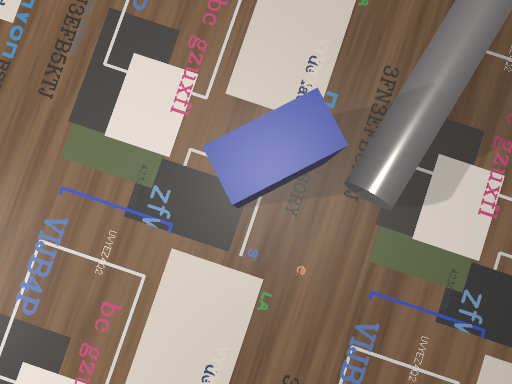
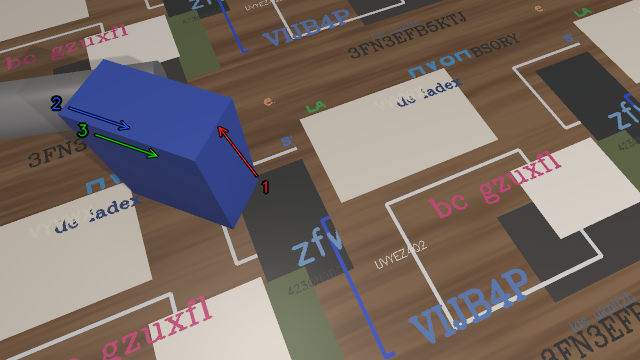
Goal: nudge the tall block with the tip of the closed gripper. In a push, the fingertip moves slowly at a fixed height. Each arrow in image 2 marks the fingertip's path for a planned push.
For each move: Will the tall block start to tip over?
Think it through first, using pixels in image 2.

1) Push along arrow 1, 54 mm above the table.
Center of mass: (175, 152)
Path: (256, 175) to (219, 127)
The push is 54 mm up, and the edge of the base is 33 mm past the center of mass.
Tipping takes table friction over about 0.6, and most tables have less.
Answer: No
